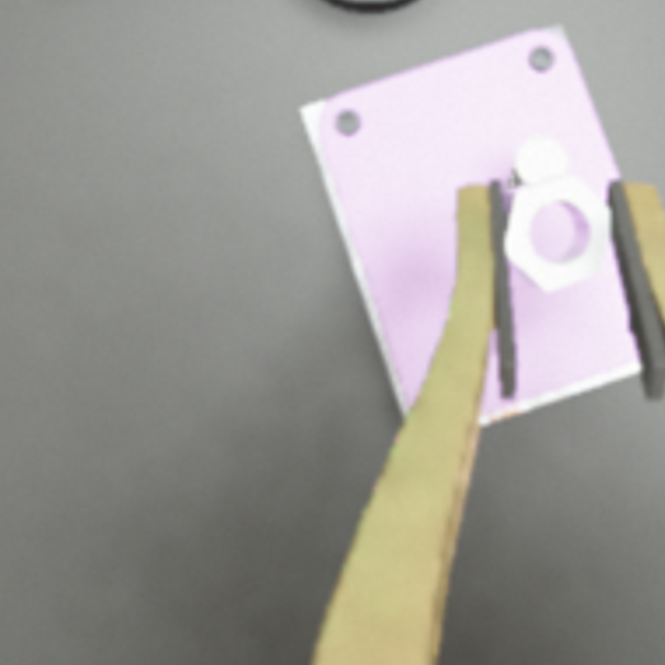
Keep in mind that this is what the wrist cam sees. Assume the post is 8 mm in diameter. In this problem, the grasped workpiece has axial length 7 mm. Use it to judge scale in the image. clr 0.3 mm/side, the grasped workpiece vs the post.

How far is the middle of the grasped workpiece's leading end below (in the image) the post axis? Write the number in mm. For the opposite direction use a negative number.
12.7
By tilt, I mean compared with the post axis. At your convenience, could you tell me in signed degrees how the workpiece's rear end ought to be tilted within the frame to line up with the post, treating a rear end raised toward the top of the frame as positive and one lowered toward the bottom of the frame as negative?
+11°
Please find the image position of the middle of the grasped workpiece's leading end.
[542, 230]
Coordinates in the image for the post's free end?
[541, 161]
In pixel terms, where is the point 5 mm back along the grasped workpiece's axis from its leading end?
[555, 232]
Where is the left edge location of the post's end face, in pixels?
[516, 161]
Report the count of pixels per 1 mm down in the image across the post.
6.6
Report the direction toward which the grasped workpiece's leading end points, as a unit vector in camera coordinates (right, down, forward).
[-0.21, -0.04, 0.98]
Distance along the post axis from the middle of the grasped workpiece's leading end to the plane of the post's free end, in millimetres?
Hard to tell from nearly end-on: probably 1 to 17 mm. A side view would help.
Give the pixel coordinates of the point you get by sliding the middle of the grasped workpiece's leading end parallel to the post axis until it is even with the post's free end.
[532, 246]
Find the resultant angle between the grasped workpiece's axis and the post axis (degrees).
17
